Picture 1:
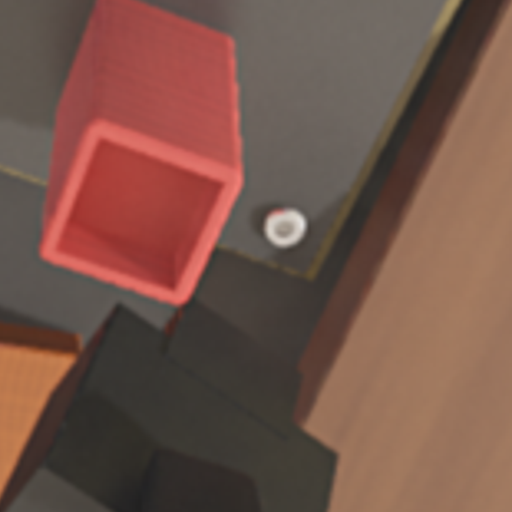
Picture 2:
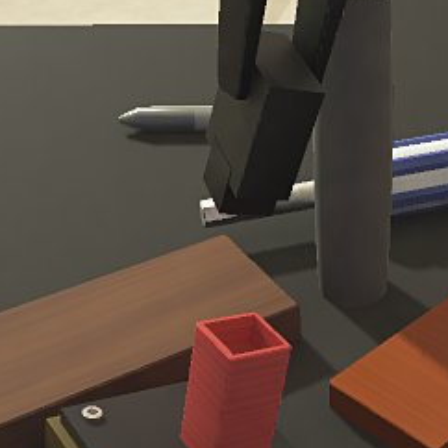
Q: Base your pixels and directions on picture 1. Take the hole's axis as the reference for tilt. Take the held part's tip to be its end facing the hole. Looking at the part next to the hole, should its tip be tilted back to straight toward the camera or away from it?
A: Its tip should be tilted back toward the camera.
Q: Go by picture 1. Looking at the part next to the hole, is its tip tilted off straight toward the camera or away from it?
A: Its tip is tilted off away from the camera.
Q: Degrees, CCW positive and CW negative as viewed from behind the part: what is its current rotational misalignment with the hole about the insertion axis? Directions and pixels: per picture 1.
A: -12°
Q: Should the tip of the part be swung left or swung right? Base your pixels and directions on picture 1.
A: It should be swung left.
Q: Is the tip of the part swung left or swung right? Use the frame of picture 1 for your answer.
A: It's swung right.
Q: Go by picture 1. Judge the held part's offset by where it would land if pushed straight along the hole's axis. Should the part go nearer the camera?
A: No
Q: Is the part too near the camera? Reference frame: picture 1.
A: Yes
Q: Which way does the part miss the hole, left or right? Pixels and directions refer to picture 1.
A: right
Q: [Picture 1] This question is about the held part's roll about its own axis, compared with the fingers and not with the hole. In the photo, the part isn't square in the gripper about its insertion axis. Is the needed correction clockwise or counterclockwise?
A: Counterclockwise
